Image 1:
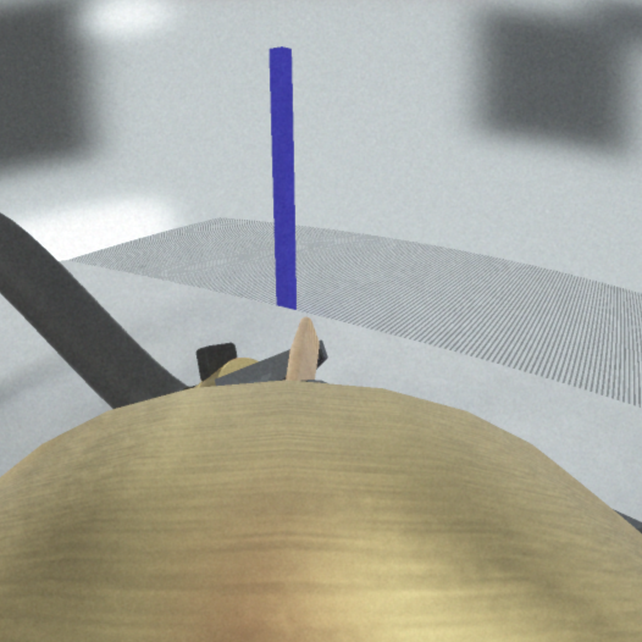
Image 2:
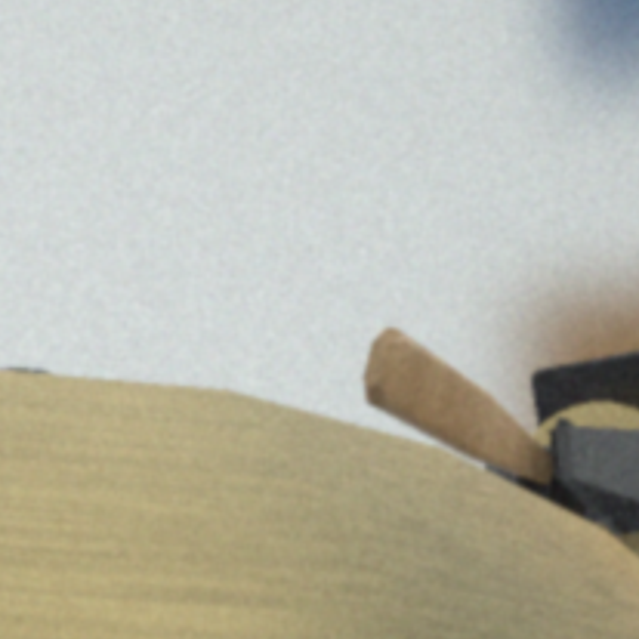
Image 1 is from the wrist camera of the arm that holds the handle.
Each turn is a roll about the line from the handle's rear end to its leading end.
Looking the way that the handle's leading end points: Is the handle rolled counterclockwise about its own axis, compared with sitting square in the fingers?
Yes

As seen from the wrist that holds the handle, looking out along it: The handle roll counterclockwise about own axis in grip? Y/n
Yes

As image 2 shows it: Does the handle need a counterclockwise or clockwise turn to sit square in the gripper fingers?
Counterclockwise

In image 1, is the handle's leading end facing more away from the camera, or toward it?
Away
